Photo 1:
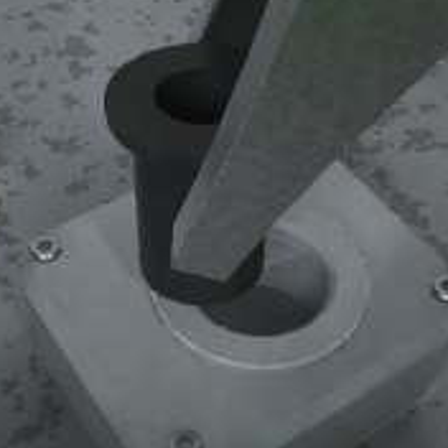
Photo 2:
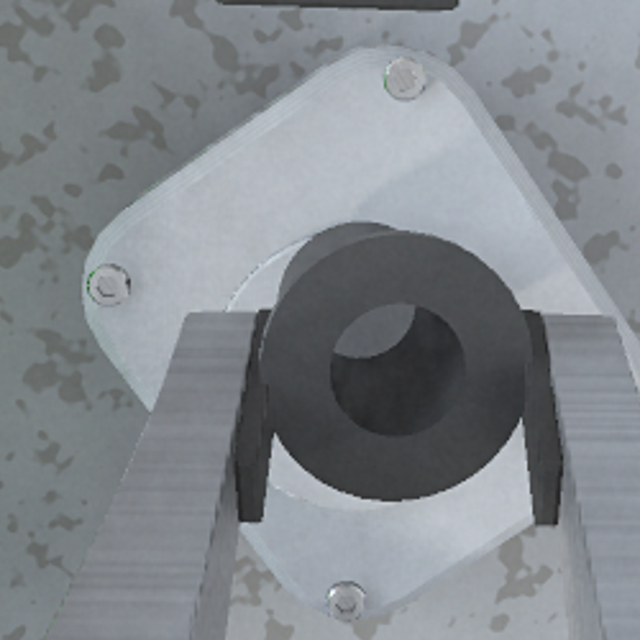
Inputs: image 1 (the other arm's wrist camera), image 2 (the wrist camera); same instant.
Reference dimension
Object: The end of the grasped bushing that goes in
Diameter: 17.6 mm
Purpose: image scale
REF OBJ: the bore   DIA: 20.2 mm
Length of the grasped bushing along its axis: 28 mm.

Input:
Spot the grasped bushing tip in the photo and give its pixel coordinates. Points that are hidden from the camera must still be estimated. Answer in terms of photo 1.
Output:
(201, 259)
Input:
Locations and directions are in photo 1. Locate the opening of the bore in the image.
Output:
(260, 273)
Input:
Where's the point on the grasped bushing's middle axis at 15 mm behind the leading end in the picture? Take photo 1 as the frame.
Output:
(202, 178)
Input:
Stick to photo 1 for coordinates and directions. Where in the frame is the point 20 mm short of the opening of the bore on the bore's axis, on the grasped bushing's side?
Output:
(267, 175)
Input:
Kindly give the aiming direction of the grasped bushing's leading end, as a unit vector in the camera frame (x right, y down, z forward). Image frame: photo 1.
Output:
[-0.04, 0.75, 0.66]
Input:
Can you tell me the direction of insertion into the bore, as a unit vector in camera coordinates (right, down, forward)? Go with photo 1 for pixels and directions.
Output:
[-0.03, 0.69, 0.72]
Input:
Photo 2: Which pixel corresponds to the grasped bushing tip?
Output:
(360, 303)
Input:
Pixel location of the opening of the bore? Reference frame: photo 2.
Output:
(356, 374)
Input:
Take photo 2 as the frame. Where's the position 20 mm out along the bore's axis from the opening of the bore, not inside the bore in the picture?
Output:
(361, 428)
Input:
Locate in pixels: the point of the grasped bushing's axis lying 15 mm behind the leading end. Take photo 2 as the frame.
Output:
(378, 336)
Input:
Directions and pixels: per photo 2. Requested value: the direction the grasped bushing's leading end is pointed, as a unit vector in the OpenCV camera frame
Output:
[-0.13, -0.22, 0.97]
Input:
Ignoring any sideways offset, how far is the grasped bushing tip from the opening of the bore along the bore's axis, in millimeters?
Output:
2.5 mm
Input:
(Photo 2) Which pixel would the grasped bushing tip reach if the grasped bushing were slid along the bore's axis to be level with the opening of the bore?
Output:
(359, 298)
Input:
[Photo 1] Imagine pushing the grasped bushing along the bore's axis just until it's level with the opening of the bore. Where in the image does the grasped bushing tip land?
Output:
(201, 270)
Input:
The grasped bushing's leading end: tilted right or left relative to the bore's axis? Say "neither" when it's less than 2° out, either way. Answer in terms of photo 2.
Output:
Left
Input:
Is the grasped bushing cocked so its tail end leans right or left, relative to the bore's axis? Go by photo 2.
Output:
Right
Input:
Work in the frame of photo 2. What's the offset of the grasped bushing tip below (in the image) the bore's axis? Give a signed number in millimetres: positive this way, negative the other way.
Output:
-8.4
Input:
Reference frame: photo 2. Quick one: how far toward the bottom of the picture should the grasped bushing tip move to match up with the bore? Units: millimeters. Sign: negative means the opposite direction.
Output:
8.4
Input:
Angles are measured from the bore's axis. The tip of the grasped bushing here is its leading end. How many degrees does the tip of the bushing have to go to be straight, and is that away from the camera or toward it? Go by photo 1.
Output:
5°, away from the camera
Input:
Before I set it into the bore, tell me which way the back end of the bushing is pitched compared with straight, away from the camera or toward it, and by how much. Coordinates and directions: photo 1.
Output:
Away from the camera by 5°
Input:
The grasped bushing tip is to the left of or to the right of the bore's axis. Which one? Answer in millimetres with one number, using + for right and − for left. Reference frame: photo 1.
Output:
-8.4
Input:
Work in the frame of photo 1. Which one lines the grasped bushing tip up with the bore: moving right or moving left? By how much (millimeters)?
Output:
8.4 mm right
